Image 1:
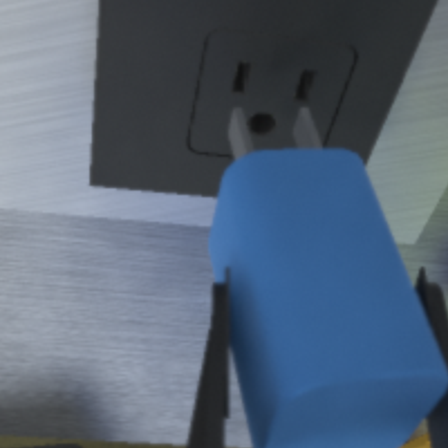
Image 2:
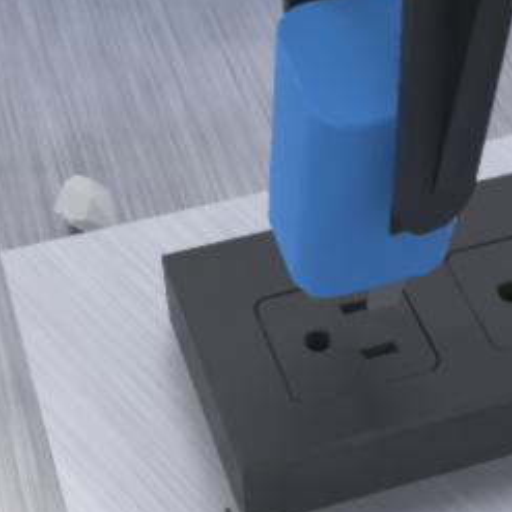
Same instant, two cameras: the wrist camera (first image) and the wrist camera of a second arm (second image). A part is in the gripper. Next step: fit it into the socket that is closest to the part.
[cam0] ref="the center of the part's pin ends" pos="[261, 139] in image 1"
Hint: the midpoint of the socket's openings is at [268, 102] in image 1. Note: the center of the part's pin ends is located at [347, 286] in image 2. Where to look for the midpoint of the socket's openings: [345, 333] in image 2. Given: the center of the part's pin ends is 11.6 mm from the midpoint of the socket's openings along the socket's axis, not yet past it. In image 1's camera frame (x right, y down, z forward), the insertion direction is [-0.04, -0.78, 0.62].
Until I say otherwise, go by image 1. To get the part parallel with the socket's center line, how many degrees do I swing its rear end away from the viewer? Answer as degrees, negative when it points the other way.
-3

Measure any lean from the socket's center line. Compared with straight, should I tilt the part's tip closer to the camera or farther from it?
Farther from the camera.

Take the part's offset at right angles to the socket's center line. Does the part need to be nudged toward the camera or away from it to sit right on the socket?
Away from it

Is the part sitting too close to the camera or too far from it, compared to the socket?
Too close

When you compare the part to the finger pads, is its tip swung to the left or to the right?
left

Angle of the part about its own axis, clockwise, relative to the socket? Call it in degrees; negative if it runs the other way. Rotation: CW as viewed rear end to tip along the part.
-1

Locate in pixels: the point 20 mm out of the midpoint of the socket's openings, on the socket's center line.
[275, 173]

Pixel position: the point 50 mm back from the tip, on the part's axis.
[331, 367]

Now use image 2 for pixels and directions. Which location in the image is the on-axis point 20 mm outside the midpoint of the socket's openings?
[350, 264]

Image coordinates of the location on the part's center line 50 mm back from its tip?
[378, 99]

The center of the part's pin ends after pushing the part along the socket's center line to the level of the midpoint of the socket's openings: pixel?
[344, 325]

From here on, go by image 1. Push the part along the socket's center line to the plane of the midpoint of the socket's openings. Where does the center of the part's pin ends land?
[258, 99]

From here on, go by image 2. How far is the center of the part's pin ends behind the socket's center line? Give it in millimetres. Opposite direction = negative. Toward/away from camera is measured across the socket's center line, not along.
+2.2

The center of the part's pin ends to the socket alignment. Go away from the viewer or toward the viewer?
toward
